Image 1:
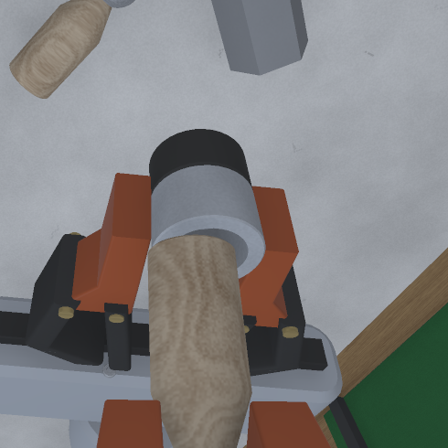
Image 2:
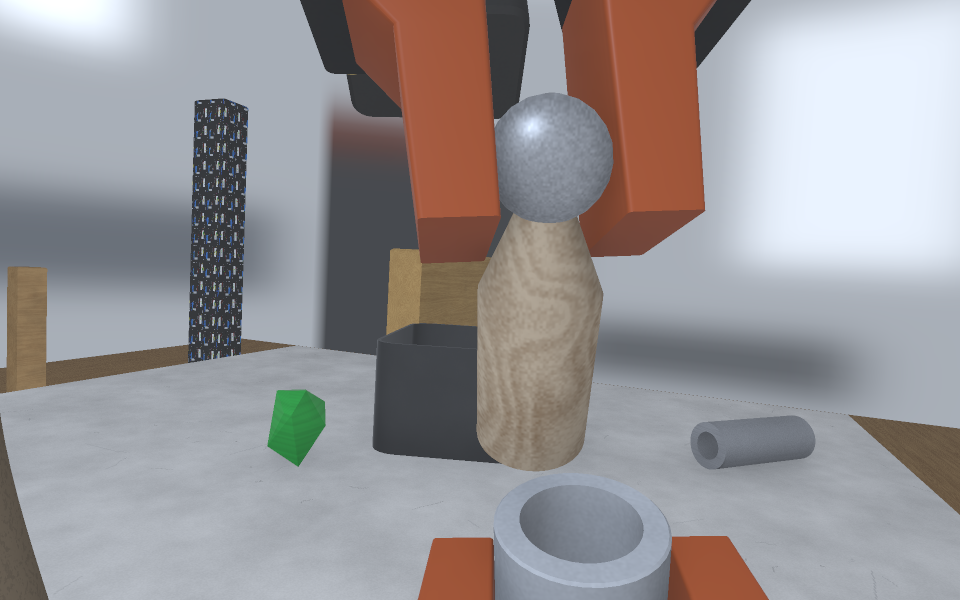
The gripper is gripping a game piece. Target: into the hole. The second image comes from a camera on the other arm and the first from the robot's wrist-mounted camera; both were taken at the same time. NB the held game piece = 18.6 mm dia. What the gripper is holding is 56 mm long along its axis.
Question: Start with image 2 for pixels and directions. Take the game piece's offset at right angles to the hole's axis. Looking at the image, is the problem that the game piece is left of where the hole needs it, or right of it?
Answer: It's left of it.

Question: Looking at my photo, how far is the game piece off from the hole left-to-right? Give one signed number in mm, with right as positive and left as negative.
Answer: -8.4 mm

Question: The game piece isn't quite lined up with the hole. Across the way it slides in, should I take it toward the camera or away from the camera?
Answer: toward

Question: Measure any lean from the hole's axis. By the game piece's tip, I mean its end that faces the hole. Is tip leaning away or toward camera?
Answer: away

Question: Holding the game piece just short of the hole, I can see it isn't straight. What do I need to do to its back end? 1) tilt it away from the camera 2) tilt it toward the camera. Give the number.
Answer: 1

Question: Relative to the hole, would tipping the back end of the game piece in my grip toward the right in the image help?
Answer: No

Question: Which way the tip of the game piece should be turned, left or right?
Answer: It should be turned to the right.
